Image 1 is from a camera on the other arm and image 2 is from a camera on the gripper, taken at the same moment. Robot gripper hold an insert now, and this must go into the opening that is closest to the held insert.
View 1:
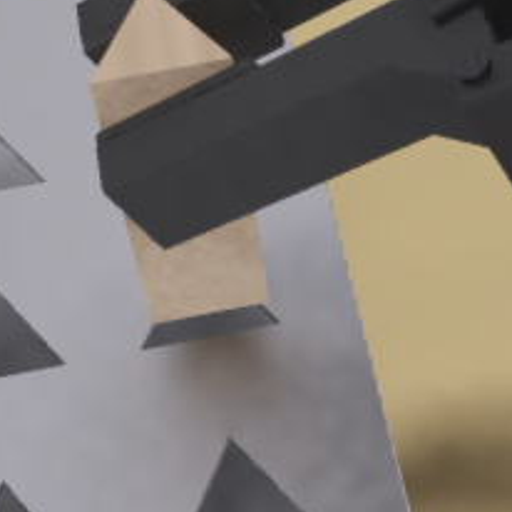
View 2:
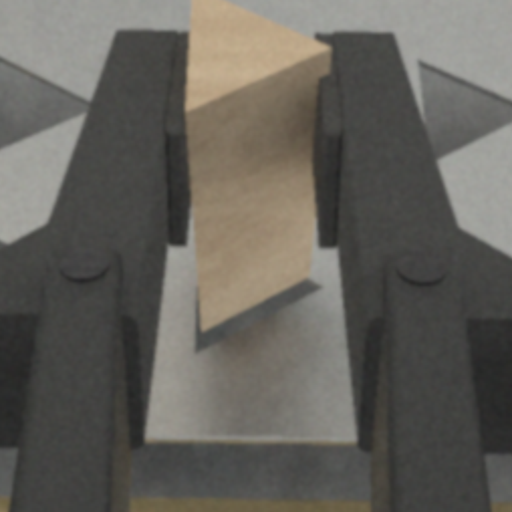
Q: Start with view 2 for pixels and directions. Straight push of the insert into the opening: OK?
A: Yes. It's lined up and straight, so guide it straight in.
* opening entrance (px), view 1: (205, 303)
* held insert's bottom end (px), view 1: (206, 285)
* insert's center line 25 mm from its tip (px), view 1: (187, 193)
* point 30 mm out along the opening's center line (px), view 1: (182, 195)
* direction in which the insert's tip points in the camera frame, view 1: [0.05, 0.56, 0.82]
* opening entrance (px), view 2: (239, 286)
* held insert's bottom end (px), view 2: (238, 275)
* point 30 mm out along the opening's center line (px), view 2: (238, 190)
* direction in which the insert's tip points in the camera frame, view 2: [0.00, 0.61, 0.79]
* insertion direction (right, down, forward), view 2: [0.00, 0.61, 0.79]
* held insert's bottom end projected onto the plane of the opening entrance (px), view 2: (239, 290)
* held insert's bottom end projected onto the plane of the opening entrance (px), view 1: (209, 302)
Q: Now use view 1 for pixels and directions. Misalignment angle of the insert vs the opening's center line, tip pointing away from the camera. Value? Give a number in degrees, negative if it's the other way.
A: 0.0
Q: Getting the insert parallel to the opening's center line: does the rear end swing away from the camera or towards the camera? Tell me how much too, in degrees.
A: 0.0°
